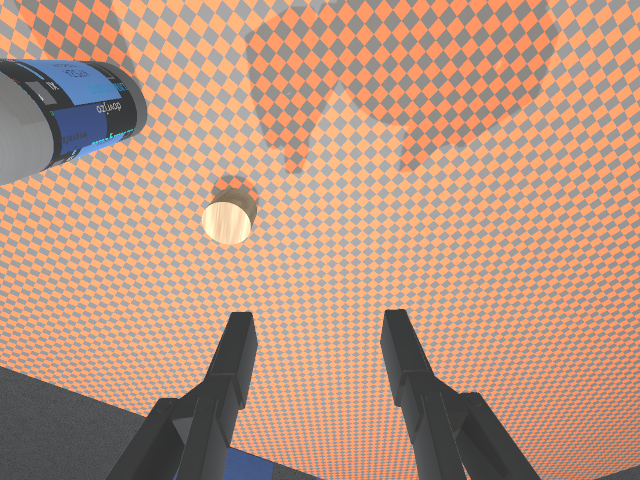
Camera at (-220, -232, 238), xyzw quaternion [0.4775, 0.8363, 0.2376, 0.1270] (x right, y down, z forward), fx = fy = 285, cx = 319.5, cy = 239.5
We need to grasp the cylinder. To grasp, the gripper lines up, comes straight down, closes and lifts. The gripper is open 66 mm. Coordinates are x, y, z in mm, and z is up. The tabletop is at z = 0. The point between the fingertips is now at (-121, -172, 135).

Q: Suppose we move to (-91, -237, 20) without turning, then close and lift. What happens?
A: It's held firmly, and lifts cleanly.

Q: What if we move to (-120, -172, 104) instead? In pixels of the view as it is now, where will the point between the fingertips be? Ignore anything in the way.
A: (316, 289)

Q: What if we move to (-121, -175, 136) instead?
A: (312, 326)

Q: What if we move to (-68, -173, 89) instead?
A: (279, 321)

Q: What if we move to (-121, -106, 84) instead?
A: (395, 305)

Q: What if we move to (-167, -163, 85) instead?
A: (369, 223)

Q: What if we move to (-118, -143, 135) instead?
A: (360, 348)

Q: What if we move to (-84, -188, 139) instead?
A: (259, 364)

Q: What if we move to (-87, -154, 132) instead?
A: (315, 369)
